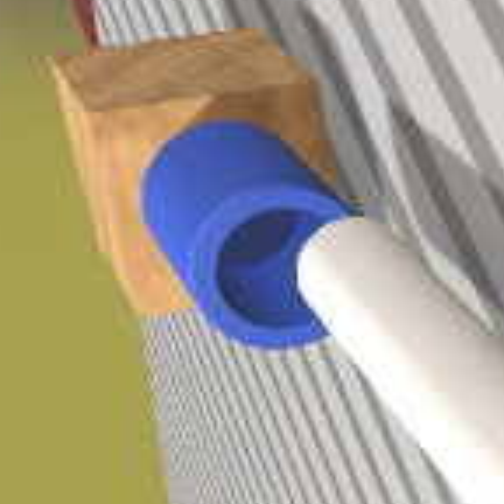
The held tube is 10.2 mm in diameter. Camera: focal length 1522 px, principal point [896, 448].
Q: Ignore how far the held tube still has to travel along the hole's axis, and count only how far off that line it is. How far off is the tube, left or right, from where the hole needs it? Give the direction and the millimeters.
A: 3 mm right
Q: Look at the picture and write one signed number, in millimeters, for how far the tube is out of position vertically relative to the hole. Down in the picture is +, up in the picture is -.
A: -4 mm
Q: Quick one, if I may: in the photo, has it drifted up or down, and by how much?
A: Up, 4 mm
